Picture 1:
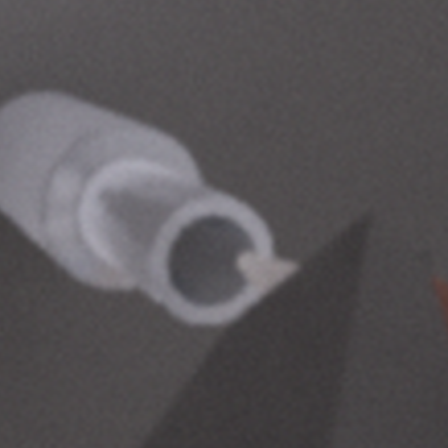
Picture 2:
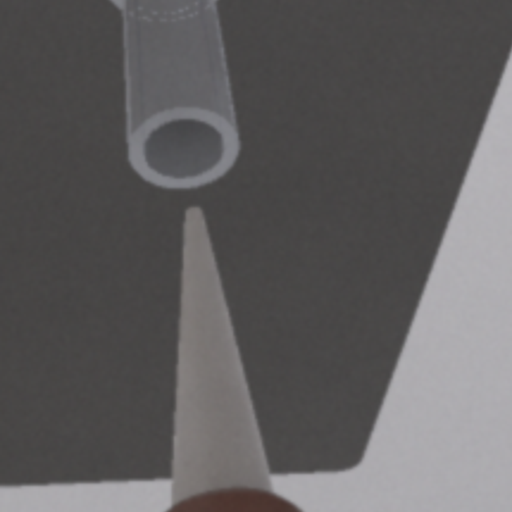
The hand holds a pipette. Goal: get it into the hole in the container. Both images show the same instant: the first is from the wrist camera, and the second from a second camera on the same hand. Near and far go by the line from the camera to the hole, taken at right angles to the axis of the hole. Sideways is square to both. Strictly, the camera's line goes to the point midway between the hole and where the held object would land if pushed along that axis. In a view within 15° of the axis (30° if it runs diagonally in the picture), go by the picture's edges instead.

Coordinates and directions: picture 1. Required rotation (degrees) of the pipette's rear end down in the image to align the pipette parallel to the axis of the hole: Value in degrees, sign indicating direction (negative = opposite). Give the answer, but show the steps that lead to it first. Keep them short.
Leading end at (247, 261)
10 mm back along its center line: (272, 278)
If it were straight, that would be at (273, 276)
The difference has a component of 2.1 px down in the image
At about 8.84 px/mm, that's 2.1 / 8.84 = 0.2 mm
Its rear end leans asin(0.2 / 10) = 1° that way, so its leading end points up in the image
So: -1
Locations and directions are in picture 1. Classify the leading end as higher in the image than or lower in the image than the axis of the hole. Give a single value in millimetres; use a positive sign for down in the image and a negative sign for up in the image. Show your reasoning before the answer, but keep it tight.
Leading end at (247, 261), hole at (212, 261)
Gap along the axis ≈ 10.5 mm
Pushed straight in, it lands at (222, 246)
Its miss has a component of 17.0 px up in the image
Scale that way ≈ 7.98 px/mm
Offset = 17.0 / 7.98 = 2.1 mm
So: -2.1
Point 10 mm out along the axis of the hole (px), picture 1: (235, 275)
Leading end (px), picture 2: (193, 212)
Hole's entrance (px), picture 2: (184, 149)
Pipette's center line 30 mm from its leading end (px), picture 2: (213, 408)
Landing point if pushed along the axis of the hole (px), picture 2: (188, 159)
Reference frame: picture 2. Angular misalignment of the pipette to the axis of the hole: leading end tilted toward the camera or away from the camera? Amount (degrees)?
Away, 1°
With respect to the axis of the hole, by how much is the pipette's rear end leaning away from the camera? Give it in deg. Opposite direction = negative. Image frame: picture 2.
-1
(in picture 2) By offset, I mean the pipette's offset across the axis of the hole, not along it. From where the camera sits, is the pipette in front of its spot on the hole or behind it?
behind
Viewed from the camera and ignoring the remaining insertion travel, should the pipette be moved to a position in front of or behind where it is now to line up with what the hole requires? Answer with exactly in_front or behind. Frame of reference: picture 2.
in_front
